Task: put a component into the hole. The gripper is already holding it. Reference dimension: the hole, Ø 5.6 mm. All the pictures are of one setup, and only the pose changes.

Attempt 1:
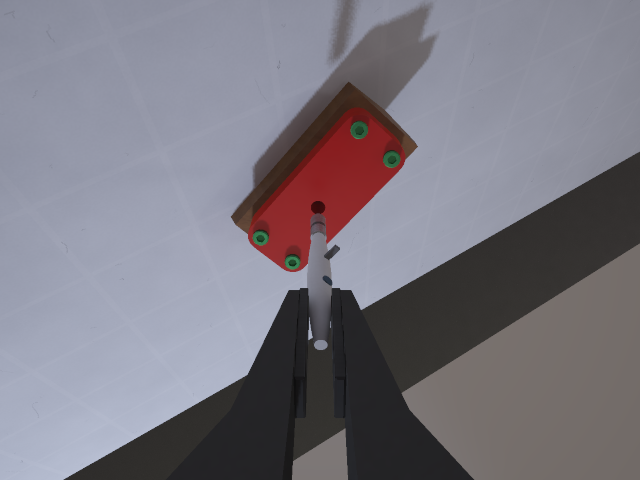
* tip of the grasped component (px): (318, 218)
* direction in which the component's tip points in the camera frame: [-0.01, -0.51, 0.86]

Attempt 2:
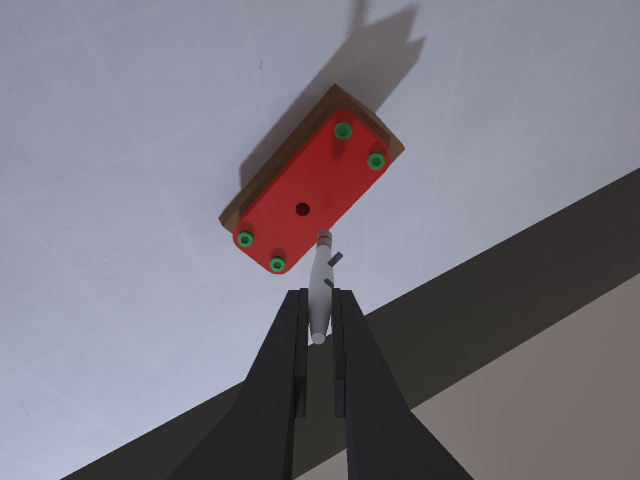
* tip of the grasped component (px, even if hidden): (324, 234)
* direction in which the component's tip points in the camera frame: [0.03, -0.39, 0.92]

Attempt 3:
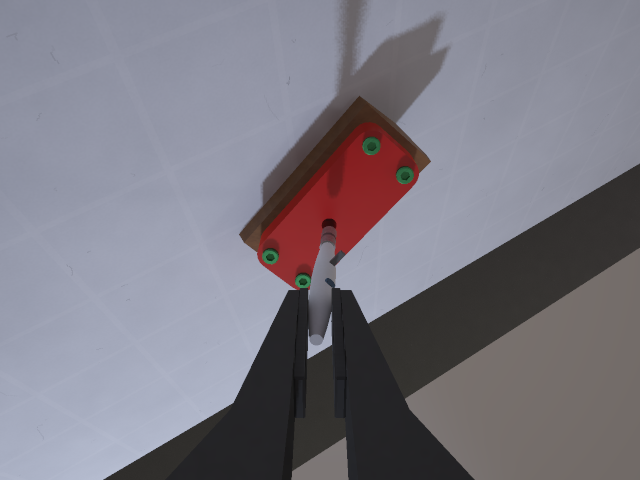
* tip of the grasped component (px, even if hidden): (329, 231)
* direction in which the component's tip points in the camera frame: [0.07, -0.42, 0.91]

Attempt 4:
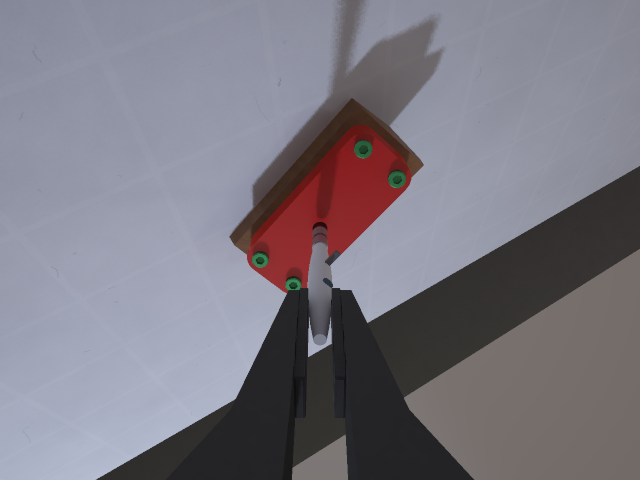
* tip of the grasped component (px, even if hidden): (320, 231)
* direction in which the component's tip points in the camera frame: [0.00, -0.42, 0.91]

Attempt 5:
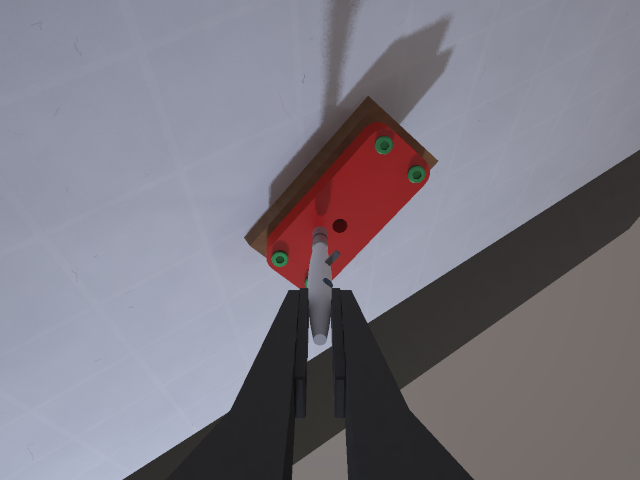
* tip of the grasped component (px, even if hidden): (320, 231)
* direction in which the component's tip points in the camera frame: [0.00, -0.42, 0.91]

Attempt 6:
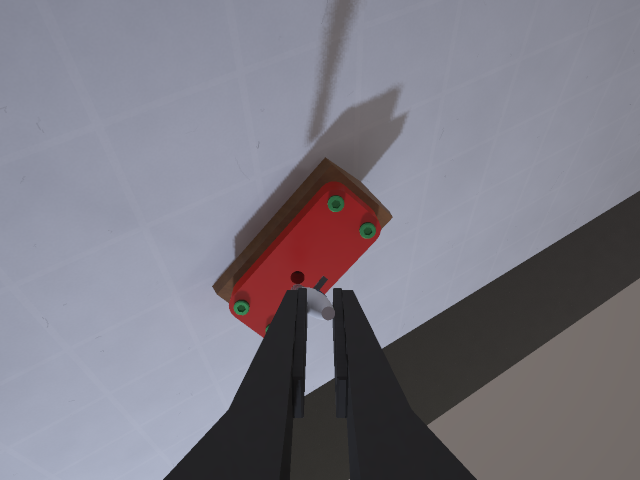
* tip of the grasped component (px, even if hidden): (297, 290)
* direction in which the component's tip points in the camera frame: [-0.16, 0.01, 0.99]
